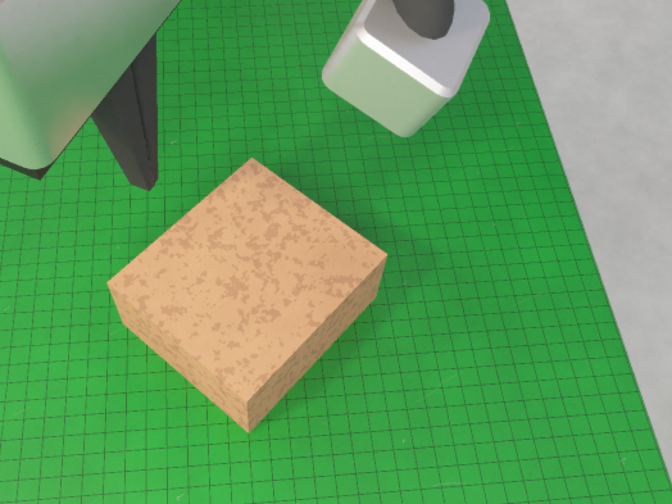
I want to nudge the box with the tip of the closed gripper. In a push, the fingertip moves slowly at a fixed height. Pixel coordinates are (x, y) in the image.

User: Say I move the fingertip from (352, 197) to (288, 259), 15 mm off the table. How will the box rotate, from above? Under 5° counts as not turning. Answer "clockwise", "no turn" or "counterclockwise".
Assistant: no turn
